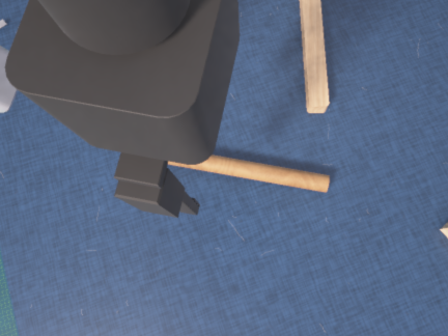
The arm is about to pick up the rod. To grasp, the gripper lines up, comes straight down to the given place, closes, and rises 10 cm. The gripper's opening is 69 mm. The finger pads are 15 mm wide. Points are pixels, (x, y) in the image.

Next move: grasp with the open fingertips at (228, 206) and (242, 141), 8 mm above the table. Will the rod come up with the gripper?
Yes
